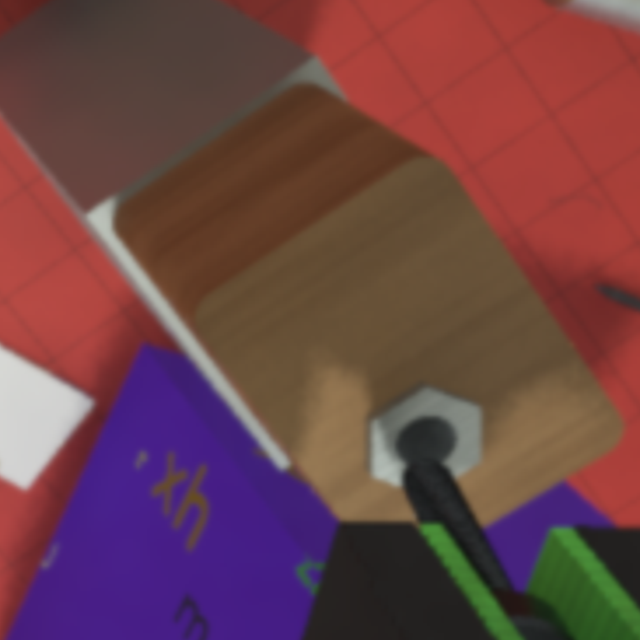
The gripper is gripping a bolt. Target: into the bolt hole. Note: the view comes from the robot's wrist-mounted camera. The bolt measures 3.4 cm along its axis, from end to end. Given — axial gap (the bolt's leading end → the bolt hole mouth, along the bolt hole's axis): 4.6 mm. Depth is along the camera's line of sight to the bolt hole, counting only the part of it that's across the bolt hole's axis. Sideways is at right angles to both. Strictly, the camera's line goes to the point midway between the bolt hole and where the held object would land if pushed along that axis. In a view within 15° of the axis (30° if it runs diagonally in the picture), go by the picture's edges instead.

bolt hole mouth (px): [426, 442]
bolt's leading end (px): [426, 479]
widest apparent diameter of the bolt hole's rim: 63 px
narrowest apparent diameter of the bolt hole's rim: 51 px
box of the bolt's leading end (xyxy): [400, 458, 453, 499]
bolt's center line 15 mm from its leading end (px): [463, 552]
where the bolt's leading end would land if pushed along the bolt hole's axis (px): [406, 458]
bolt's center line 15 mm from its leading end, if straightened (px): [499, 553]
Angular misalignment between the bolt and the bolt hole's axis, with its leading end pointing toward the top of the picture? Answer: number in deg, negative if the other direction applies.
11
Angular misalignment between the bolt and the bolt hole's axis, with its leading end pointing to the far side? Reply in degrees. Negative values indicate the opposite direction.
10
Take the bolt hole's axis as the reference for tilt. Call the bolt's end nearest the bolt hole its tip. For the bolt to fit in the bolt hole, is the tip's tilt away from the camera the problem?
Yes
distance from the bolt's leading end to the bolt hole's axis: 3 mm
